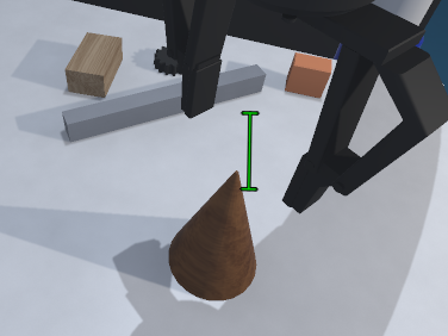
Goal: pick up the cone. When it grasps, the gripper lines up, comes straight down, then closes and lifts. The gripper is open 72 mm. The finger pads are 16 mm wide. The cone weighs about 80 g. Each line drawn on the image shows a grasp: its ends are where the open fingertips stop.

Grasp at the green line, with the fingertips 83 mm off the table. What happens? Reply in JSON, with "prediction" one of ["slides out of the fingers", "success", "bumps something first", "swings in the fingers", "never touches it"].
{"prediction": "bumps something first"}
